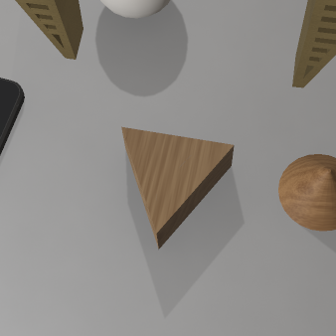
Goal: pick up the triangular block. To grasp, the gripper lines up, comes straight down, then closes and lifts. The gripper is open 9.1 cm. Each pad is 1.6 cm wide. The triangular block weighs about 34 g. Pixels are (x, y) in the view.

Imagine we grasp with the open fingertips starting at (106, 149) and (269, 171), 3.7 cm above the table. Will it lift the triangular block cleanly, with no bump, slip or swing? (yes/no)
no
